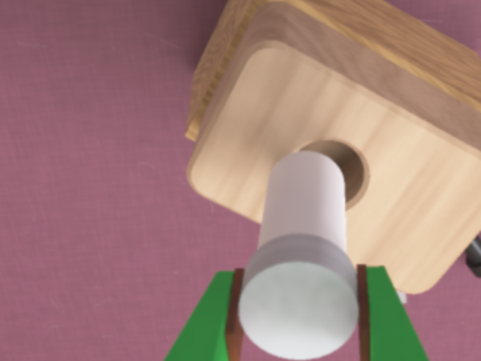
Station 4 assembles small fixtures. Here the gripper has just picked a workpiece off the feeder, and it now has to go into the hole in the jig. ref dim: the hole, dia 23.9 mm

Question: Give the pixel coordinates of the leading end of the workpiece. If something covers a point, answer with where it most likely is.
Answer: (305, 185)
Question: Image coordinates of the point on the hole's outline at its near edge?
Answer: (327, 142)
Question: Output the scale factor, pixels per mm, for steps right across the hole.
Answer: 3.2
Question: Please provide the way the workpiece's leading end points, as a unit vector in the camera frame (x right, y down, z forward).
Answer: [0.08, -0.59, 0.81]
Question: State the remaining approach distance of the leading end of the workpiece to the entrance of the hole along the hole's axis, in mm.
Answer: 13 mm
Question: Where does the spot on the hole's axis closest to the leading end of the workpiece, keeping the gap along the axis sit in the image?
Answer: (326, 198)
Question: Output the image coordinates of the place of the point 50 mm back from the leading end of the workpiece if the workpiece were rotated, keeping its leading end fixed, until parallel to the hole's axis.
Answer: (300, 284)
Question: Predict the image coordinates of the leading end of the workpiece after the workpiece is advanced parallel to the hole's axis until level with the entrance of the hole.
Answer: (306, 164)
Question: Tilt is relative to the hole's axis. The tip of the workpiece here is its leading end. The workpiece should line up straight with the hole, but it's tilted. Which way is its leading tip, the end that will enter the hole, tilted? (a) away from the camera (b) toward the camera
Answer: a
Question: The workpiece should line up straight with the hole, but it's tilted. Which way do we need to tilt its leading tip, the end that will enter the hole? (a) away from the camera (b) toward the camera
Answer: b
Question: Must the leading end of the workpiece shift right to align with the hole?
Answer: Yes
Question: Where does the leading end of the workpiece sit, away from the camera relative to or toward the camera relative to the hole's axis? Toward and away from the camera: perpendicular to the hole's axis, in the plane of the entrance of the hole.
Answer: Toward
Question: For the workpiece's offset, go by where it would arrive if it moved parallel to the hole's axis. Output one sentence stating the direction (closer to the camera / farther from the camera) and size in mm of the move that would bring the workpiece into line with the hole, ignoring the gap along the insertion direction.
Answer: Move it 4 mm farther from the camera.
